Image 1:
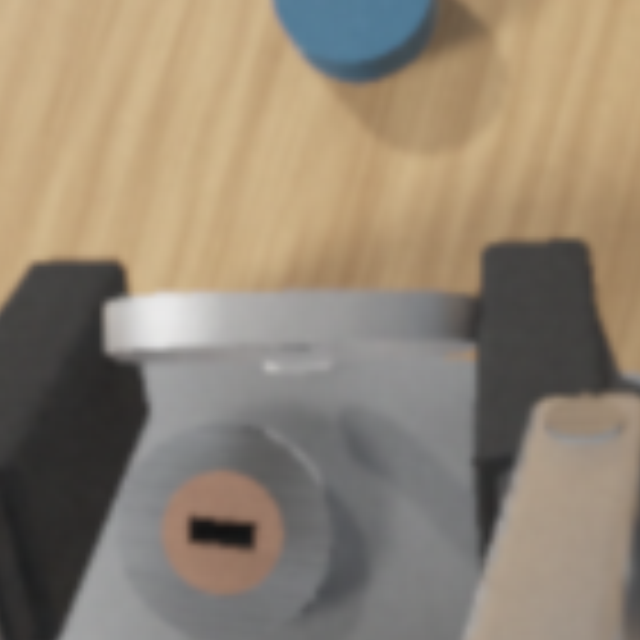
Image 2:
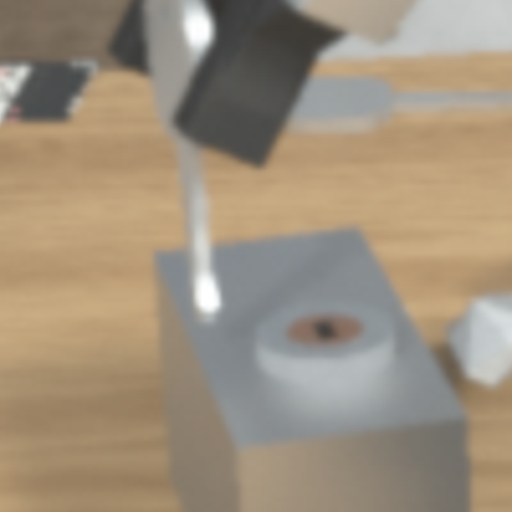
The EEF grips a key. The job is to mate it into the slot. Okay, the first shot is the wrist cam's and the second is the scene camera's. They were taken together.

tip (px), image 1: [294, 360]
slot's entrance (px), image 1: [221, 533]
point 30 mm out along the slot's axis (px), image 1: [143, 550]
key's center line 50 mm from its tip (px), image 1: [292, 323]
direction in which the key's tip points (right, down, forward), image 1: [-0.16, 0.17, 0.97]
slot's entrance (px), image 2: [324, 330]
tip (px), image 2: [206, 321]
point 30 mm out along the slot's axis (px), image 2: [315, 154]
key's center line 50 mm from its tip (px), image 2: [175, 10]
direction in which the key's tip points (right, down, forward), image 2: [0.09, 0.94, 0.33]
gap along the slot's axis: 1.5 mm
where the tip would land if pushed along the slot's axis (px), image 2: [206, 329]
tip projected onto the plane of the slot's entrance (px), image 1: [297, 361]
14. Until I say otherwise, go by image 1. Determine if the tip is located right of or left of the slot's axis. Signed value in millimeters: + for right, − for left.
+7.5
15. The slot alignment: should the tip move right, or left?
left
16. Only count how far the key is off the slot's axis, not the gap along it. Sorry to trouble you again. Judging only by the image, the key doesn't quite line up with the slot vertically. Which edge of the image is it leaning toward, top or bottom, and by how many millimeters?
Top, 17.5 mm
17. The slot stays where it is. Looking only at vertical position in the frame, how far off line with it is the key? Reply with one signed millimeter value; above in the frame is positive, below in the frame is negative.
+17.5 mm
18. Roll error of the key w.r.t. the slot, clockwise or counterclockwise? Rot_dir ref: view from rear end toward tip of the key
counterclockwise
